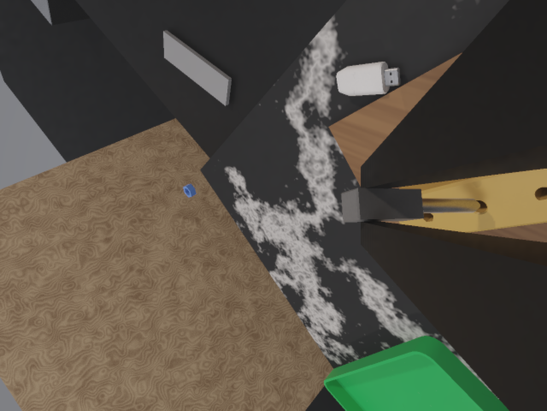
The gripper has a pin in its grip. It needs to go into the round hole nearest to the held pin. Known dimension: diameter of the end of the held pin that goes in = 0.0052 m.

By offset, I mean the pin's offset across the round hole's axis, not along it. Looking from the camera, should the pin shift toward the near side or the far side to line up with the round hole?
Far side
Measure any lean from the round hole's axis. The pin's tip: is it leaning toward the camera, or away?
away
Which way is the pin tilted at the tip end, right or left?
Right
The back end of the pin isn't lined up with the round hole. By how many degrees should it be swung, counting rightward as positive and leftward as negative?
+33°
